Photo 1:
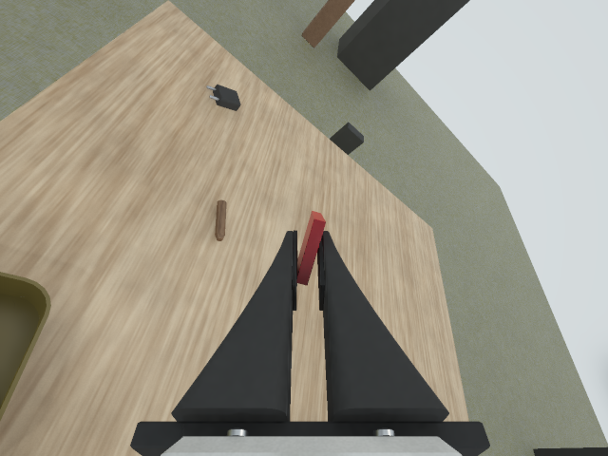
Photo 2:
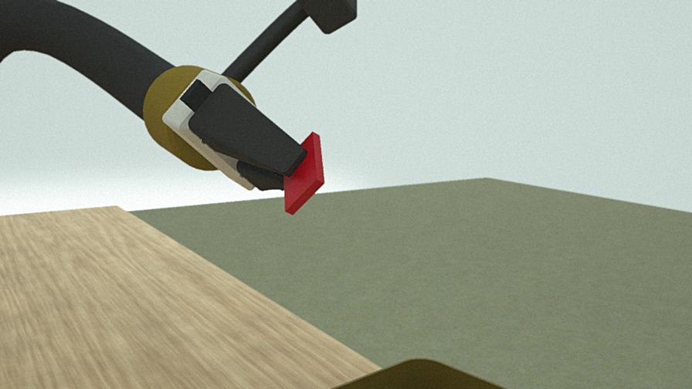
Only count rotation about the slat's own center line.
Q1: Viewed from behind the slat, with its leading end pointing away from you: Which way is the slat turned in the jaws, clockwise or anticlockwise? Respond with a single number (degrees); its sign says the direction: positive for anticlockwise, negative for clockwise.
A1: -16
